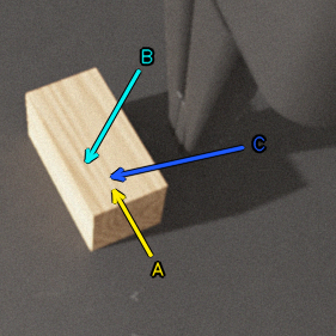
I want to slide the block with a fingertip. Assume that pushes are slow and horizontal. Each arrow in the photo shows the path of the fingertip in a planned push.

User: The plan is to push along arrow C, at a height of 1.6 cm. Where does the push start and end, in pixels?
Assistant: From (242, 147) to (113, 176)

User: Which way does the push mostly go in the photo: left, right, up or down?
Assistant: left

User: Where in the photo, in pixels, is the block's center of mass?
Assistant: (93, 158)

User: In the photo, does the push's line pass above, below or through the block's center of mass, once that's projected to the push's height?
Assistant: Below it

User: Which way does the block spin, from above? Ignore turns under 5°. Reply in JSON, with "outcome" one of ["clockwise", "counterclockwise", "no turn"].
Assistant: {"outcome": "clockwise"}
